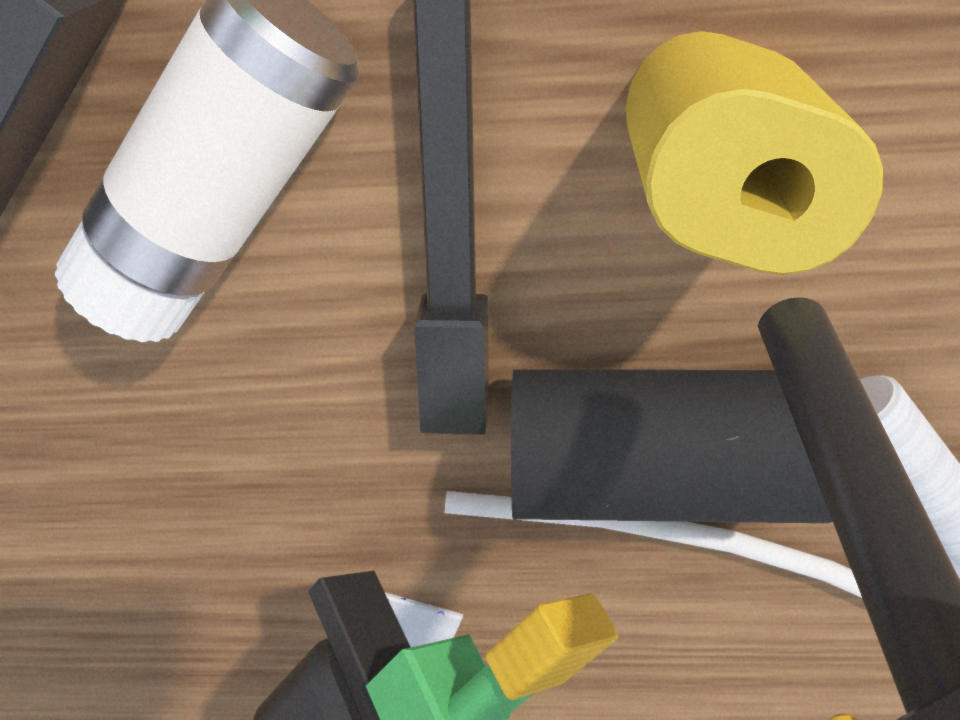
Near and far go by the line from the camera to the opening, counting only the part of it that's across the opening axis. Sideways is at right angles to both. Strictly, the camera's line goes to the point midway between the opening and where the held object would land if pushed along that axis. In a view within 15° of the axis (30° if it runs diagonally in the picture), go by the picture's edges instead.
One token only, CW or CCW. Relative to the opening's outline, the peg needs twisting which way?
CCW
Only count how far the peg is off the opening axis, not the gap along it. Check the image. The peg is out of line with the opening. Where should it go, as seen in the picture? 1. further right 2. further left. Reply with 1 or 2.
1
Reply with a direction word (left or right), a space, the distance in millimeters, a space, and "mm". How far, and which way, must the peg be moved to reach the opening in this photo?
right 7.1 mm
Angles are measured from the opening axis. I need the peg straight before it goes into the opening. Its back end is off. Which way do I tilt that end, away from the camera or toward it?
Toward the camera.
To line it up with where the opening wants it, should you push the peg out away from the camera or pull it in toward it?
Pull in
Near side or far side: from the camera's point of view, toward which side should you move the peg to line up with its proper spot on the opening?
Near side
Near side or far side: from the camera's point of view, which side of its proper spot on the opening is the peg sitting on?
Far side
